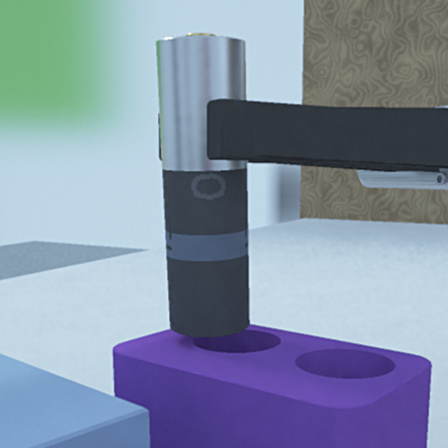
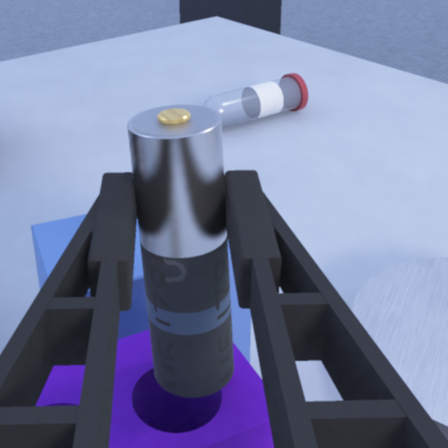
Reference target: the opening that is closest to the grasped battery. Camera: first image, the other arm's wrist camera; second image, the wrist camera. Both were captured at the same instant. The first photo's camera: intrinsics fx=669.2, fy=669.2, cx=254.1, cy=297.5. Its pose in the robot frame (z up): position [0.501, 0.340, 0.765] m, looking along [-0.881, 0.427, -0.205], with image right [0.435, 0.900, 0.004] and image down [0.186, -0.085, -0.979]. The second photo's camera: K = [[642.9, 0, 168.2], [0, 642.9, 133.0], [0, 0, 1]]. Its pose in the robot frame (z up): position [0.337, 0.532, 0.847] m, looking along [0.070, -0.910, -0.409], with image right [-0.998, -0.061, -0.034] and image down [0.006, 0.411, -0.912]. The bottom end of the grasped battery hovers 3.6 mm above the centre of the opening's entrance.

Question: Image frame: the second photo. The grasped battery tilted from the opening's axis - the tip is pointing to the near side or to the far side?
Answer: Near side
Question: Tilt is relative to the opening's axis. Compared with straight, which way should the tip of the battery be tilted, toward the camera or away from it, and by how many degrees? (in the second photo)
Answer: Away from the camera, 3°
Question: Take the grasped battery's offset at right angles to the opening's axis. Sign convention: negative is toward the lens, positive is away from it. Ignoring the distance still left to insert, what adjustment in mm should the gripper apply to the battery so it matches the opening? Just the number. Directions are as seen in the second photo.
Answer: -5
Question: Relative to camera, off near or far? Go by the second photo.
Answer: Far
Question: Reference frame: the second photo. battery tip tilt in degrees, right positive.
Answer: 3
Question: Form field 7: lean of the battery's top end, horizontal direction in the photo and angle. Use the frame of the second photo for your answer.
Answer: Left, 3°
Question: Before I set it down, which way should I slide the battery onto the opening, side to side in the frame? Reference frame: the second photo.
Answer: Left
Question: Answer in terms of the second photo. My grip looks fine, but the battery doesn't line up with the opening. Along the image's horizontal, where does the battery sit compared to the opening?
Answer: To the right of it.
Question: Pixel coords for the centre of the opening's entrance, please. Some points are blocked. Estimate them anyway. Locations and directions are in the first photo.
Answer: [236, 340]
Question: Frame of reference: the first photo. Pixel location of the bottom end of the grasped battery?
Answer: [209, 325]
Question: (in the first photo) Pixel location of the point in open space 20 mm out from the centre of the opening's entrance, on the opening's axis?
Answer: [236, 264]
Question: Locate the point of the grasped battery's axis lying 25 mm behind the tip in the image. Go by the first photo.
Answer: [206, 230]
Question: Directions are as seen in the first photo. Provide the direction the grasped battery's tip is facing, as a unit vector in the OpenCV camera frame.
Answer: [0.01, 0.96, 0.26]
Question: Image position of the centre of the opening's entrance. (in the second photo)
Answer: [176, 395]
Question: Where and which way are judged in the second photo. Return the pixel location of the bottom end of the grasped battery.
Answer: [194, 368]
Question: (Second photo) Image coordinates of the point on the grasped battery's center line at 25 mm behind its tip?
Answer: [187, 288]
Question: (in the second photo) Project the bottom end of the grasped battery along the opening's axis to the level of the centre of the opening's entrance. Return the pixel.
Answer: [194, 379]
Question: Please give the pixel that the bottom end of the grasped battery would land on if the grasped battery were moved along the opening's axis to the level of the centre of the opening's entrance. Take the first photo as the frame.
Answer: [210, 338]
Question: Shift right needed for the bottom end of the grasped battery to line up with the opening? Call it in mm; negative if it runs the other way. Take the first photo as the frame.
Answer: 7
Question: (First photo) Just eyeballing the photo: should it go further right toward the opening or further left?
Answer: It should go further right.
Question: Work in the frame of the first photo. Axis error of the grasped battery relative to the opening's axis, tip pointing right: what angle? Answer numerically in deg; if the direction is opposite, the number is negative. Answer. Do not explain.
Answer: 1
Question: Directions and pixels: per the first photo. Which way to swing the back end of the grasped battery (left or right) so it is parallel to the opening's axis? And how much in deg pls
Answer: Right, 1°
